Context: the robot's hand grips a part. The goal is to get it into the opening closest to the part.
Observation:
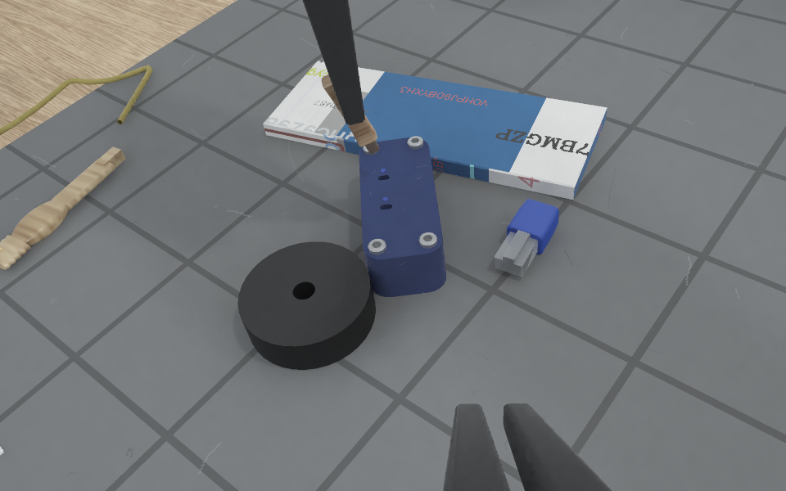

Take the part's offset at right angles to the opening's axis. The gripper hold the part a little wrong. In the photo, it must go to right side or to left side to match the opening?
Right side
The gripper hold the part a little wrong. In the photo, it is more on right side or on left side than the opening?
Left side
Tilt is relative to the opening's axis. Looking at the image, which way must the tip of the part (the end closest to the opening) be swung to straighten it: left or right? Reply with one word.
left
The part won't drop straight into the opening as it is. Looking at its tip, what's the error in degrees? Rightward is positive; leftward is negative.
+16°
